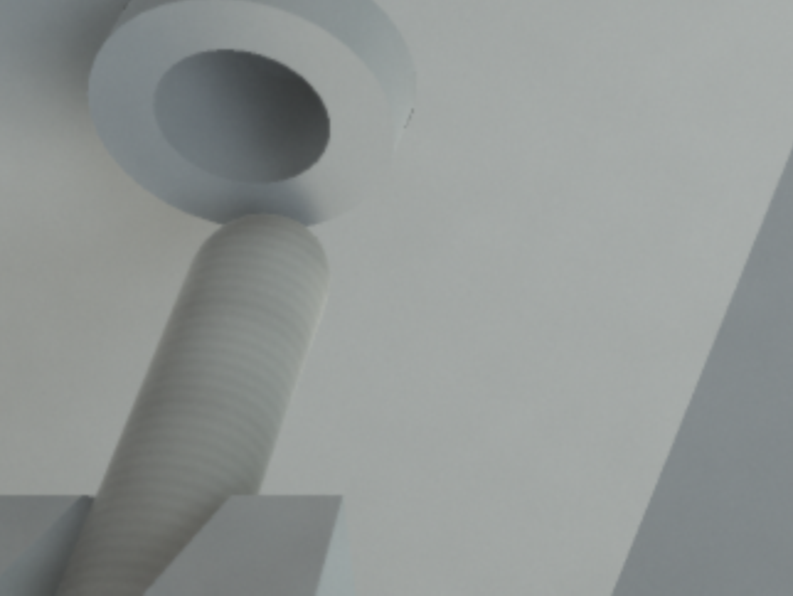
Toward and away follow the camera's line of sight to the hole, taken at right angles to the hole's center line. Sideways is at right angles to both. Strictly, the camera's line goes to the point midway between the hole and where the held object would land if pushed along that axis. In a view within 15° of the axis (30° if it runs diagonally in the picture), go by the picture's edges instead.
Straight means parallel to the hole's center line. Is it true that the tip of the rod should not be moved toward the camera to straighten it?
Yes
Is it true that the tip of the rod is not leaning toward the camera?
No
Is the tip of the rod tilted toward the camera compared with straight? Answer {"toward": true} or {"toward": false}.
{"toward": true}
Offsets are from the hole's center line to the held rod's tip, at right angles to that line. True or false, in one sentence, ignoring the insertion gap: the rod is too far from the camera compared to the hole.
True, it is too far from the camera.
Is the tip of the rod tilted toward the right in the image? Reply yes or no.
no
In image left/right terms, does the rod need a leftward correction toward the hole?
Yes
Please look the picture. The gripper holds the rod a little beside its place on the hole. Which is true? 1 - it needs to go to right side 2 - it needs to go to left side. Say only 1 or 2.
2
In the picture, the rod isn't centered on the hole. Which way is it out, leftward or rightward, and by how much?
Rightward, 4 mm
